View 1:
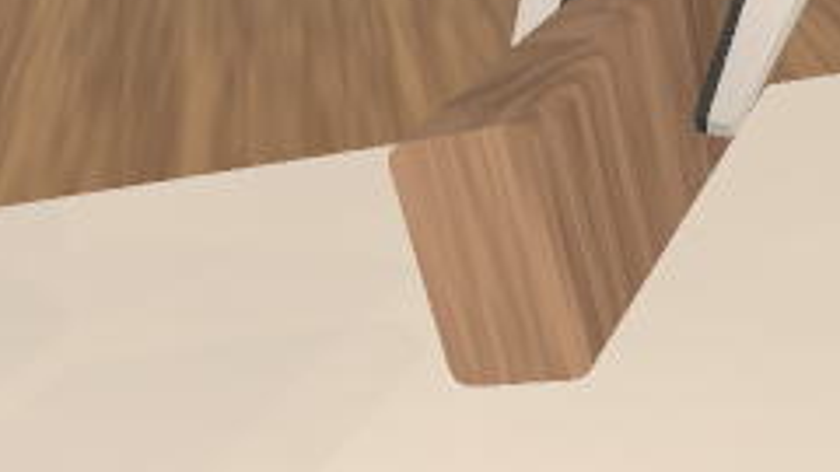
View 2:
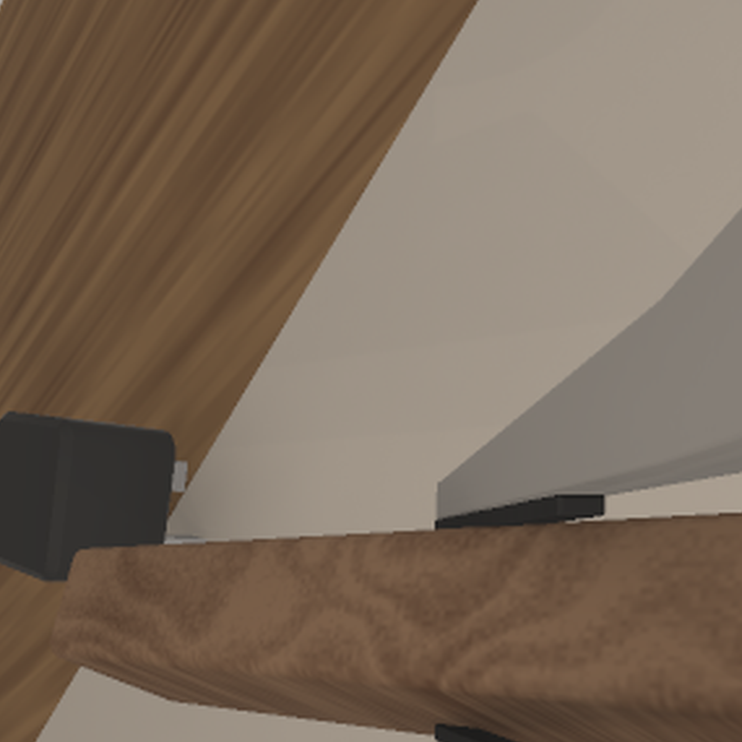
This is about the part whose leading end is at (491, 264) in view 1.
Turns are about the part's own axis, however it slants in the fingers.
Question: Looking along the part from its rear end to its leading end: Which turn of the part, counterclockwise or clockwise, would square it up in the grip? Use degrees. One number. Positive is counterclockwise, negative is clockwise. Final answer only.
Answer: +20

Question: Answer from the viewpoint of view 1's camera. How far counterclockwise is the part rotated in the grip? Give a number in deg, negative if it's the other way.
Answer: +20
